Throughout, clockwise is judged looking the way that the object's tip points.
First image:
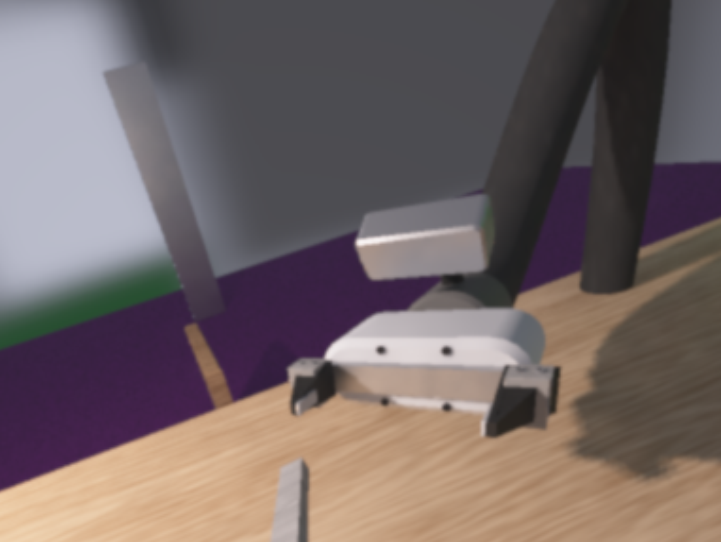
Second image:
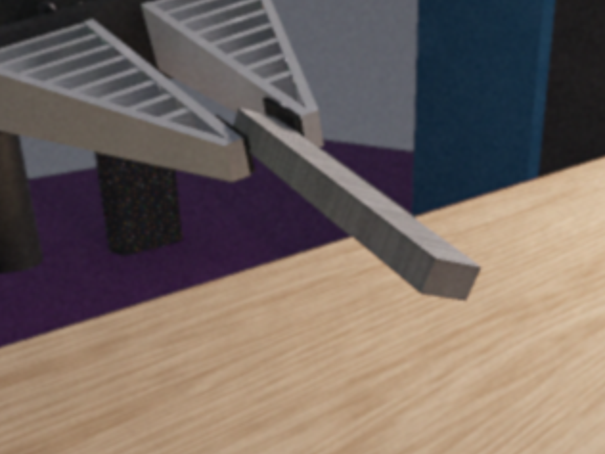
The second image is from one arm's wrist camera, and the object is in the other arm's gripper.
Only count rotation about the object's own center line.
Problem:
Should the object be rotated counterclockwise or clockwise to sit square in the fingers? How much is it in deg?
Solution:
31° clockwise
